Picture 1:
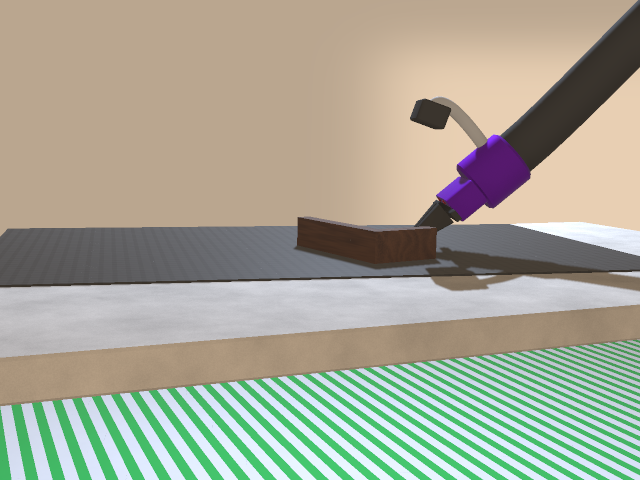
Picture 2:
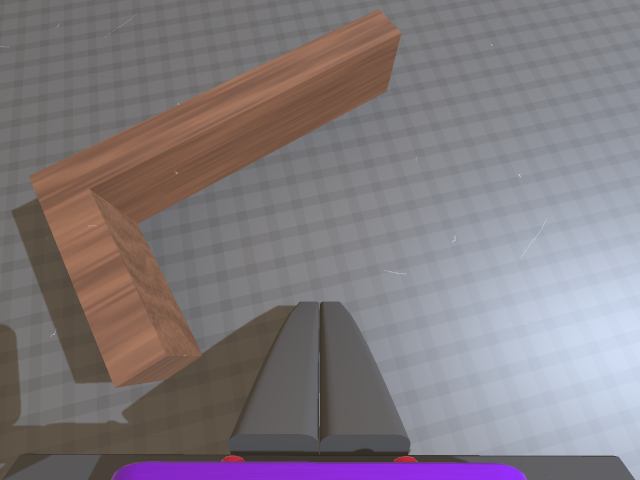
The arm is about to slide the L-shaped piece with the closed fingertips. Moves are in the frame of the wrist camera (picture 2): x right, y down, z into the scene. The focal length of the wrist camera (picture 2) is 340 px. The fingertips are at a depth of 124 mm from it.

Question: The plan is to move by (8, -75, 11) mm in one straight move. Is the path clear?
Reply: Yes.

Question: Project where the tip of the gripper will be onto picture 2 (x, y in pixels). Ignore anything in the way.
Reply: (339, 112)

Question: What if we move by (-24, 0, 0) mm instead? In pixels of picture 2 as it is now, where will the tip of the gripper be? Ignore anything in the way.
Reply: (253, 307)

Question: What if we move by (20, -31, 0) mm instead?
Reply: (375, 223)
